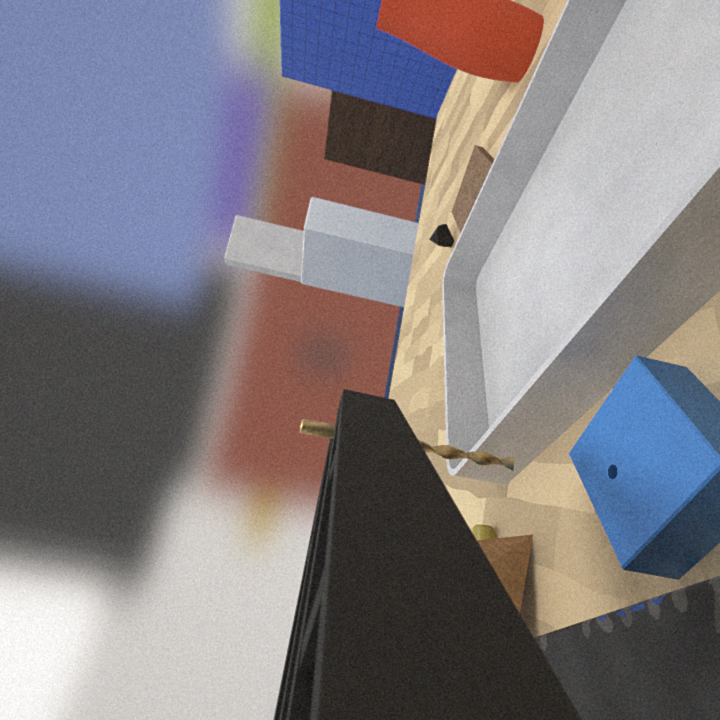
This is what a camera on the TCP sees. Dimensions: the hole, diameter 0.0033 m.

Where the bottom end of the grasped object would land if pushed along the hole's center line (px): (605, 482)
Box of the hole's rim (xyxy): [607, 464, 617, 479]
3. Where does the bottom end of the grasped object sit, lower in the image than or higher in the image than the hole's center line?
Lower
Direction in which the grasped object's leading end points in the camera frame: [0.98, 0.19, 0.09]
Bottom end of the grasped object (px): (512, 463)
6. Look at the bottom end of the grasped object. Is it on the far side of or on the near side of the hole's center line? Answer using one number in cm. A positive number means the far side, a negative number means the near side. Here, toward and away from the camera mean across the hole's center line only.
0.21
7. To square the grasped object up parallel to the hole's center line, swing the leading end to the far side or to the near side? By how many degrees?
Far side, 1 deg
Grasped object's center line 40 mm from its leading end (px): (338, 432)
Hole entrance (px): (612, 471)
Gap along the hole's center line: 2.26 cm
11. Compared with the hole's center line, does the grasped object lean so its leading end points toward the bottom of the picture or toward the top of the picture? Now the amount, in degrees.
Up, 1 deg
